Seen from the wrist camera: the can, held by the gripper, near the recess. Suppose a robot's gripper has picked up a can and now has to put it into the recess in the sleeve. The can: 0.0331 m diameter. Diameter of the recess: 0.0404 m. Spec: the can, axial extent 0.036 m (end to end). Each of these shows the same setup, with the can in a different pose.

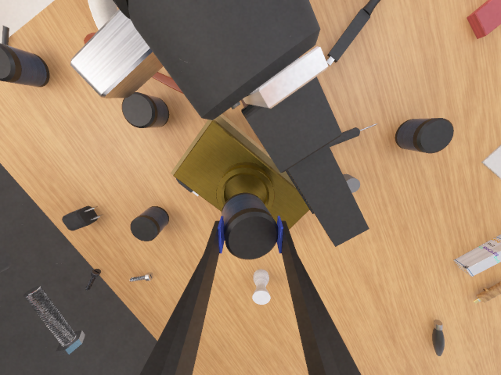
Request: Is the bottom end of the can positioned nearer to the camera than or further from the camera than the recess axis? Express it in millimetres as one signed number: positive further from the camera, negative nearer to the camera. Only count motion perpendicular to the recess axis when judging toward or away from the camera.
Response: 0.2
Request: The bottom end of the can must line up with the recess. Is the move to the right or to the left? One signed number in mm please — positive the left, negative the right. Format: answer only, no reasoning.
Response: 0.9

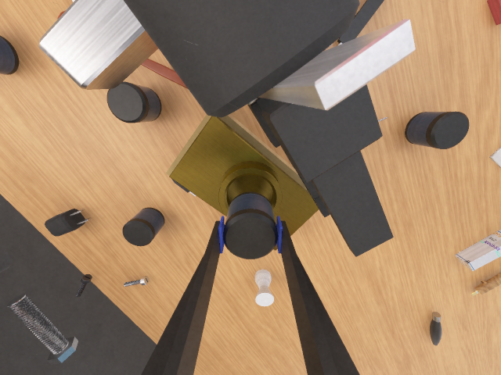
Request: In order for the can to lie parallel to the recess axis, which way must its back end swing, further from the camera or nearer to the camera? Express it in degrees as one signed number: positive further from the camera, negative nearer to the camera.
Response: 0
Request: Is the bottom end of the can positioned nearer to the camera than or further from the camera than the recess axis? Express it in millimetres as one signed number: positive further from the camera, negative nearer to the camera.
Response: 2.2
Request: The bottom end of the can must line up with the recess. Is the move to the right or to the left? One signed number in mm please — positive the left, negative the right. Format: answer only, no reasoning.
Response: 0.1

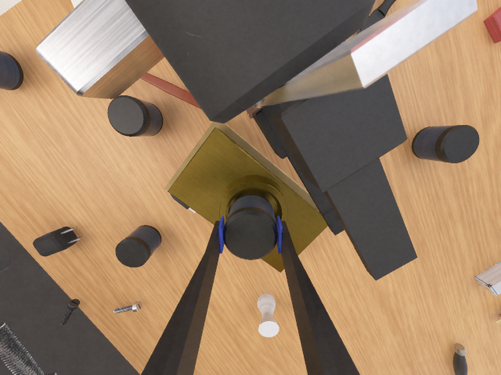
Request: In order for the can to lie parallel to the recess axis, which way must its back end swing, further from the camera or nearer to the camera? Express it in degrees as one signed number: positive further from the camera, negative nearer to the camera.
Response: 0
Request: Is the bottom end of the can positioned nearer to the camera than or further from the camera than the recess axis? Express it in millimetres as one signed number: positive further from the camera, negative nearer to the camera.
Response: -2.3
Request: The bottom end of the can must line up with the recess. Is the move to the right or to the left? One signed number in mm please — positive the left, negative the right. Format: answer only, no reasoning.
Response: -1.2

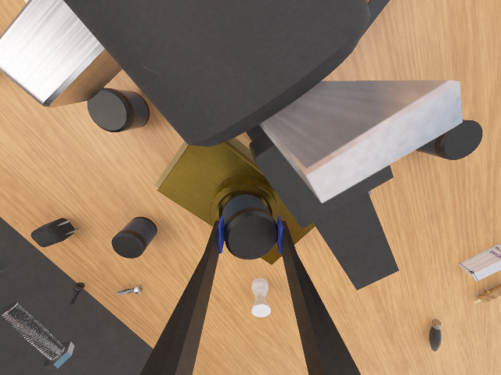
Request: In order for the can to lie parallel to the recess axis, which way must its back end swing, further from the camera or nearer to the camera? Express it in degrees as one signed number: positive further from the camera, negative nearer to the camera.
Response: 6
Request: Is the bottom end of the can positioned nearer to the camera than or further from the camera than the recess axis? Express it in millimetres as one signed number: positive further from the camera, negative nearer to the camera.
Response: -4.3
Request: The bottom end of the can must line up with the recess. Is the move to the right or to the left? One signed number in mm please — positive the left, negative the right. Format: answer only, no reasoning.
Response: -0.4

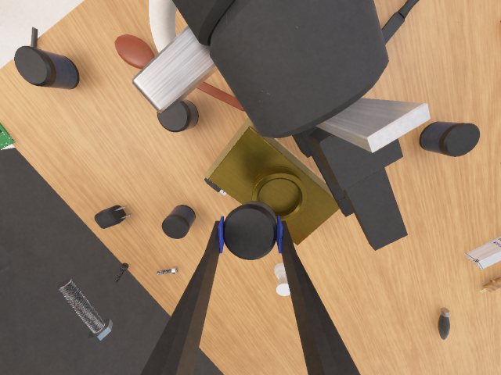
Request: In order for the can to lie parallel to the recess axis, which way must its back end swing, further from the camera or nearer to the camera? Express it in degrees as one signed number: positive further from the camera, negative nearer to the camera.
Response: 21
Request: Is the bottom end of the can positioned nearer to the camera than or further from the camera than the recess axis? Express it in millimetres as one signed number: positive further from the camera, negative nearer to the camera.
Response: -3.6
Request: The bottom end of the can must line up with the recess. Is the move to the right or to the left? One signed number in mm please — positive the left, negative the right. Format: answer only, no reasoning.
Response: -22.7

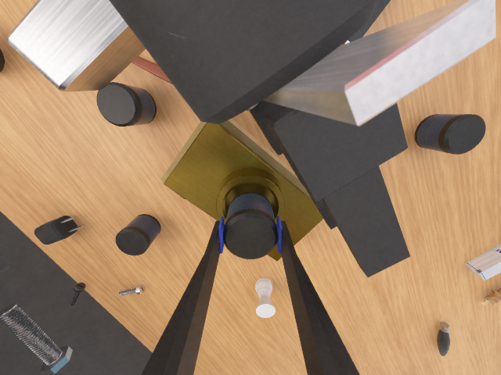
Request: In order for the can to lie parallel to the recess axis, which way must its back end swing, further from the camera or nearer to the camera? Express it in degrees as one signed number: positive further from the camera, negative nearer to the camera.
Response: 0
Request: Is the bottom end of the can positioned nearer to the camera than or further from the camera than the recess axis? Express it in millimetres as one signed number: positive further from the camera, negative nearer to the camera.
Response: 0.0
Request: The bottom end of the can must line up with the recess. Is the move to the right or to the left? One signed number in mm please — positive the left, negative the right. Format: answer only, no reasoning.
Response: 0.0
